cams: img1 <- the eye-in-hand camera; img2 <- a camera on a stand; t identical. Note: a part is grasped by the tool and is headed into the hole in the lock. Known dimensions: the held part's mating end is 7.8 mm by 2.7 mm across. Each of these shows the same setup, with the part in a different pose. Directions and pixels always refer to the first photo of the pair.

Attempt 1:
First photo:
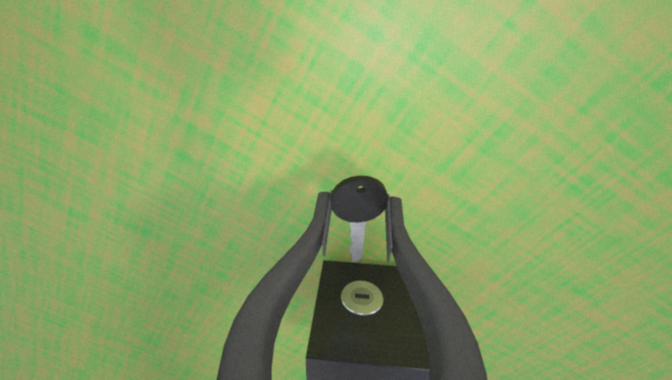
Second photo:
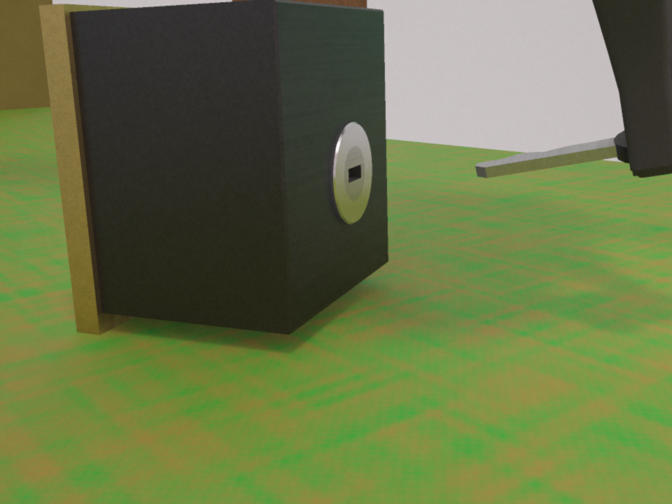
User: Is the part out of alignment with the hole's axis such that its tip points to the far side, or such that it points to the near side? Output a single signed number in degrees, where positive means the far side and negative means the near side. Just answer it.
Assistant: 11
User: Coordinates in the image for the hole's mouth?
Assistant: (362, 296)
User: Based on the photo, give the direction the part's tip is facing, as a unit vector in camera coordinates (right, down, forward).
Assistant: [-0.01, 0.76, 0.65]

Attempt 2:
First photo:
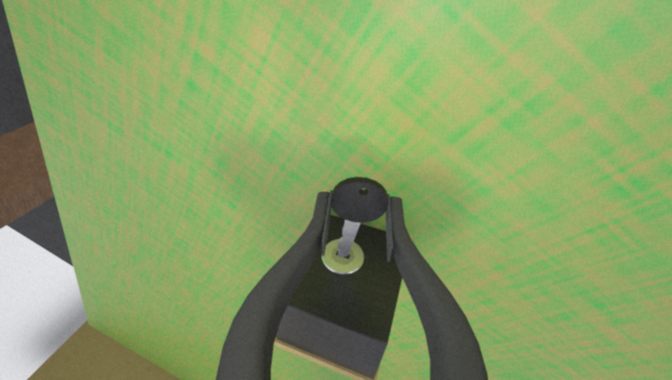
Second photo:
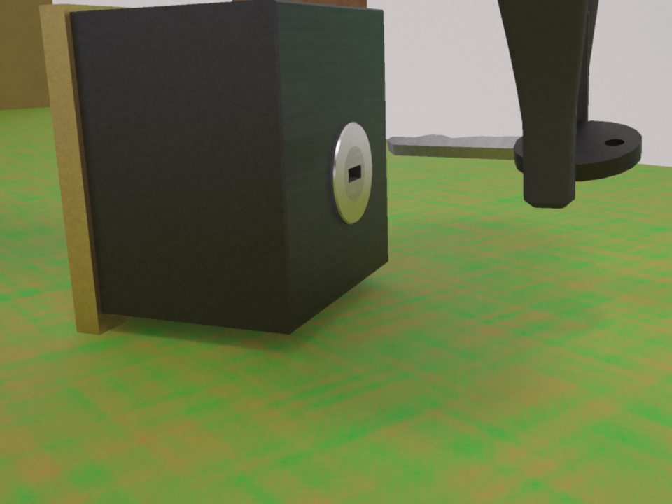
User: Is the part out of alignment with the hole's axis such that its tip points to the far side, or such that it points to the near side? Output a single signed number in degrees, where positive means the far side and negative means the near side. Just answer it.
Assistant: 2
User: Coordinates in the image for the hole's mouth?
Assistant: (343, 255)
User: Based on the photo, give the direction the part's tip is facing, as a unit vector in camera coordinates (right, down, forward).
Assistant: [-0.18, 0.70, 0.69]

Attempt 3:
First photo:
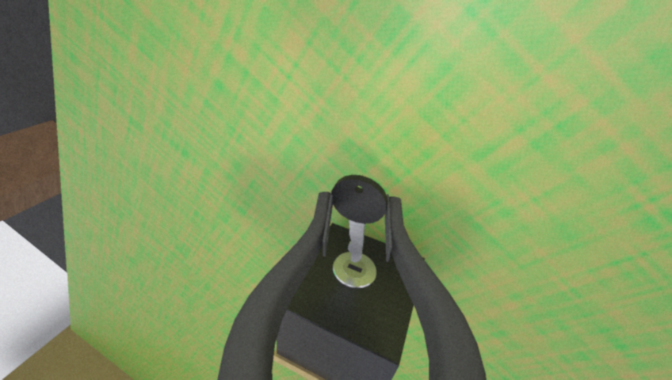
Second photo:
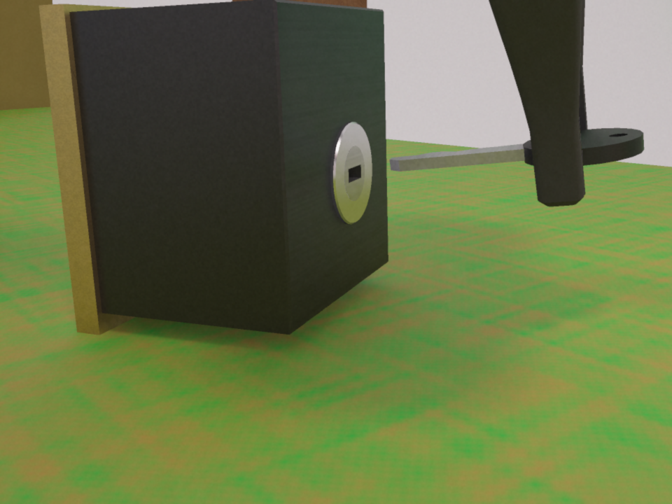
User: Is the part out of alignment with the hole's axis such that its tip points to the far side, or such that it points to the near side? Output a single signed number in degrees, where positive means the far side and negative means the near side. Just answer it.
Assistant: 5
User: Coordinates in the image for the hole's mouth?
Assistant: (354, 268)
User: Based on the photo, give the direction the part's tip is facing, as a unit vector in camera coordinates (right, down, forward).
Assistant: [-0.01, 0.76, 0.65]
